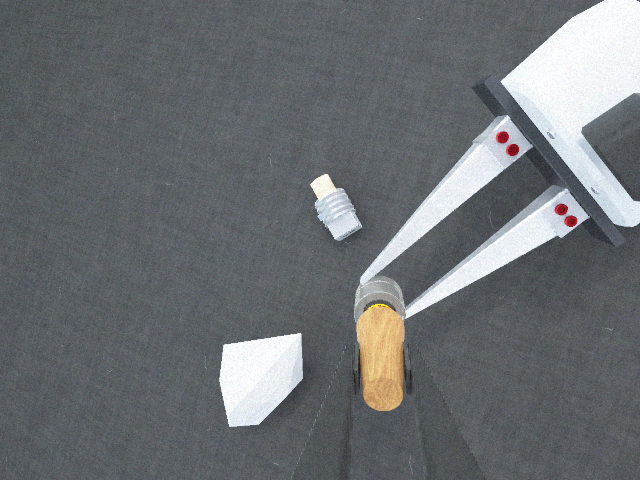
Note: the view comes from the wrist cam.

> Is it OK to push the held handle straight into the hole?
Yes. It's lined up and straight, so guide it straight in.
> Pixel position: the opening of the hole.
(379, 315)
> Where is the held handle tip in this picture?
(379, 316)
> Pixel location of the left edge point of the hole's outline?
(363, 315)
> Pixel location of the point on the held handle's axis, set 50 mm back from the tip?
(382, 374)
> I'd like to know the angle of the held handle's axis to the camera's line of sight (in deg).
27°
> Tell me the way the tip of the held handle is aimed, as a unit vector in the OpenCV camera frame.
[0.09, -0.28, 0.96]
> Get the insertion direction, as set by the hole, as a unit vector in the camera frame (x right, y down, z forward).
[0.09, -0.28, 0.96]
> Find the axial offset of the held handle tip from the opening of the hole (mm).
1 mm
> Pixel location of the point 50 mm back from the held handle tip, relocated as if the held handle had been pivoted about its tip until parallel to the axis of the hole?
(382, 374)
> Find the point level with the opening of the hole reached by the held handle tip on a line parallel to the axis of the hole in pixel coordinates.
(379, 315)
